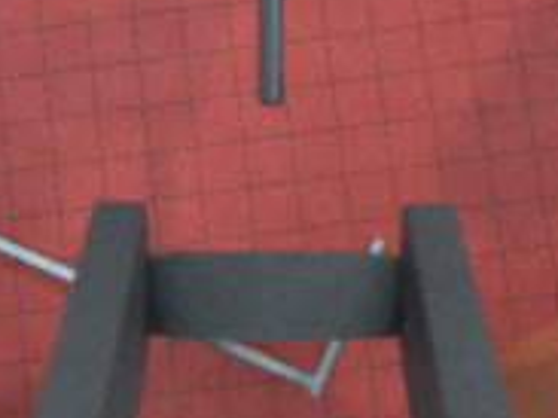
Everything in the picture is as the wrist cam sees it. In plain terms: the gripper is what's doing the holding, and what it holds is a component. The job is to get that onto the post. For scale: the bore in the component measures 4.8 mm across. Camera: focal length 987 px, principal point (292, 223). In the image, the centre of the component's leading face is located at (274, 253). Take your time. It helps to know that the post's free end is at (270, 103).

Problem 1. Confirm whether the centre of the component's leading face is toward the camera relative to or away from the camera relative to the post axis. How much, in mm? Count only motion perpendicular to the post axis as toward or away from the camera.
Hard to tell from this view: somewhere between 10.0 mm toward and 1.0 mm away. I'd look again from closer, or from another side.

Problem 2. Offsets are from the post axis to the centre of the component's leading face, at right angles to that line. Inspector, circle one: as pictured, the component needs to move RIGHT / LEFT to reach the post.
Left

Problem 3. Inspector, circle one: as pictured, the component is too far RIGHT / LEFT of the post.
Right

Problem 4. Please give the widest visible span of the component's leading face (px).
256

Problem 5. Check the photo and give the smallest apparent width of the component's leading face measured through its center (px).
9

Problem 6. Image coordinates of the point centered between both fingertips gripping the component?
(274, 255)

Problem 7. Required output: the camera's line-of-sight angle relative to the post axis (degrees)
79.5

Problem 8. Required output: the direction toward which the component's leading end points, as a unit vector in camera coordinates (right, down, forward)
[0.00, -1.00, 0.06]

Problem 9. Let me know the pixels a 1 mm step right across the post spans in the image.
7.3

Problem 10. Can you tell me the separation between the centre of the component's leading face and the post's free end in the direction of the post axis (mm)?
20.7

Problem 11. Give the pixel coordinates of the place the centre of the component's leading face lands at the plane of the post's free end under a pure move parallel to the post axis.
(275, 102)
